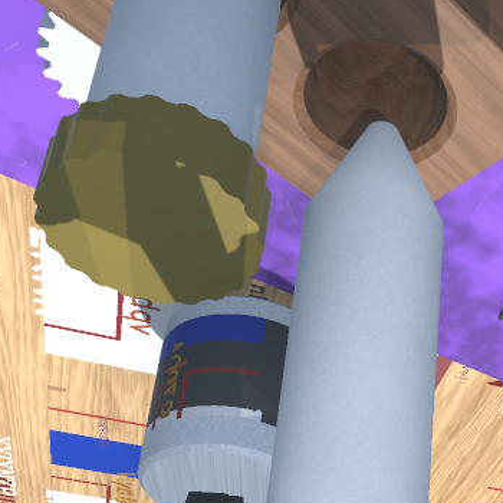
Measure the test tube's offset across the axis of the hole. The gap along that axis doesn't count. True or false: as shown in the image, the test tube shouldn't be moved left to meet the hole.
False
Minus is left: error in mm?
1.9 mm
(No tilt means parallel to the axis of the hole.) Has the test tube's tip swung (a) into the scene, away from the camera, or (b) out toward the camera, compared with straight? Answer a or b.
b
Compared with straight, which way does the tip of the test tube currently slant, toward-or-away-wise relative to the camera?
Toward the camera
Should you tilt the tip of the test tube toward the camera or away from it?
away
